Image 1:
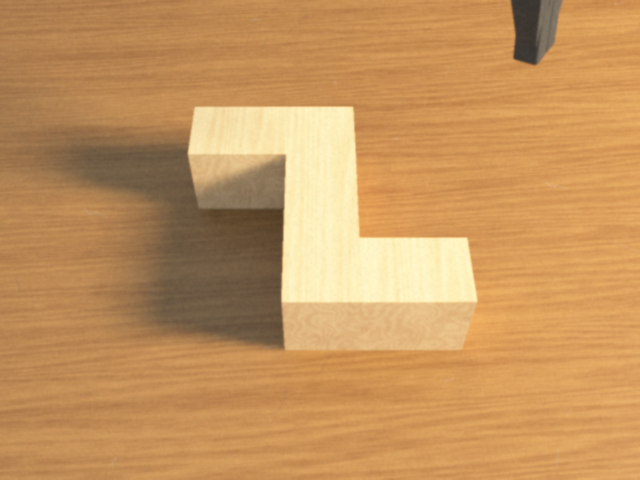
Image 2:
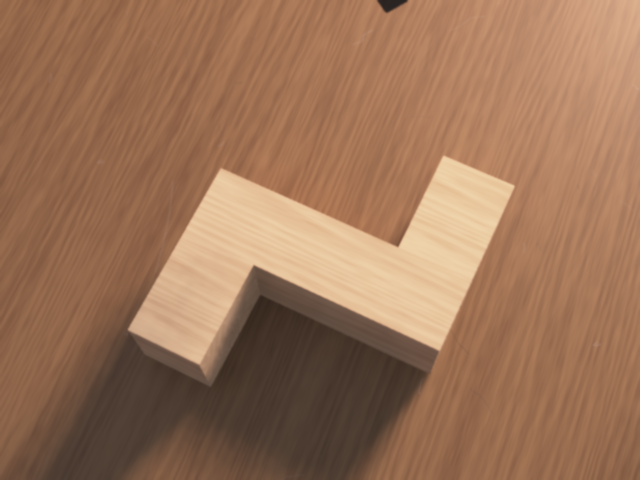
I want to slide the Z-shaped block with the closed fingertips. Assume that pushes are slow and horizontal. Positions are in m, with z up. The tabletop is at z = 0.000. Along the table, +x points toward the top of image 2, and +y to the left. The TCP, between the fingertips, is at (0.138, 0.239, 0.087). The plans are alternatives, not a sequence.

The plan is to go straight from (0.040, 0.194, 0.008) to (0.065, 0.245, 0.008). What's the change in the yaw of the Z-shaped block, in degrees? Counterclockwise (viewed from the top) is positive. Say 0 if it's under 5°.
0

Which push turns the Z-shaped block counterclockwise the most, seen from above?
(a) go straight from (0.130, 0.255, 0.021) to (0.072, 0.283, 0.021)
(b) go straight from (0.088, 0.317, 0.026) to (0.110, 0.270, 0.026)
(a)

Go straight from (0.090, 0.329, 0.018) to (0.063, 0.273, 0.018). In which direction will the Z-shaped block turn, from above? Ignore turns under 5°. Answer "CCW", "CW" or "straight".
CCW

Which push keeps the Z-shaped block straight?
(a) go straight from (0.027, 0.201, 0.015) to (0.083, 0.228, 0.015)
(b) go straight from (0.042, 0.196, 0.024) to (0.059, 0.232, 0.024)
(b)

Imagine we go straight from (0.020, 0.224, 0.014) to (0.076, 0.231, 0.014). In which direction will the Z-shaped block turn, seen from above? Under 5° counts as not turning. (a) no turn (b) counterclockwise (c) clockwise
b

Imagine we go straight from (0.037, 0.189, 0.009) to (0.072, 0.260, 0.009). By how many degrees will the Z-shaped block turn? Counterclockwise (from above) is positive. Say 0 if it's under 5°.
0

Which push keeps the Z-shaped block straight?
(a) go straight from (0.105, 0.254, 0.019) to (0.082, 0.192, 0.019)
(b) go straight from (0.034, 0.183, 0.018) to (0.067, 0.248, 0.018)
(b)

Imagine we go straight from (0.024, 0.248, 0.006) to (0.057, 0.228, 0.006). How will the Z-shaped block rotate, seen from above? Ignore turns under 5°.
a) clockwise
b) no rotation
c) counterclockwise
c
